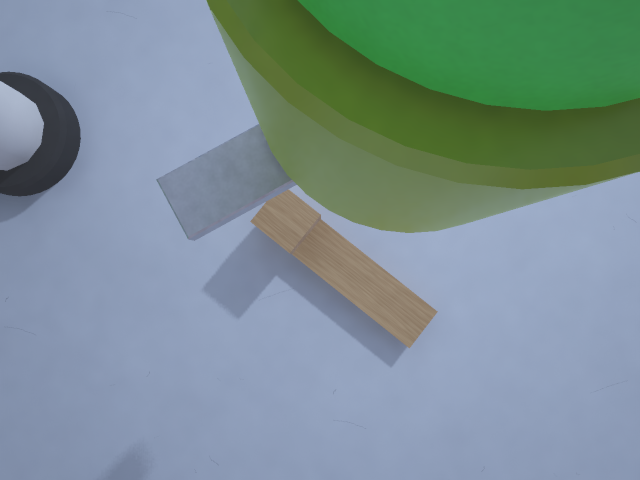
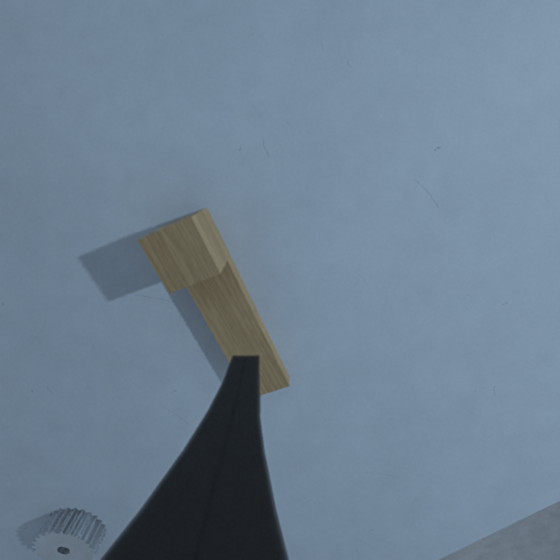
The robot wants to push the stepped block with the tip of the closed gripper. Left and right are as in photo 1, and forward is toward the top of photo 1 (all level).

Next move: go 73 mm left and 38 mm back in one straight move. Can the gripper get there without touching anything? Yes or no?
Yes
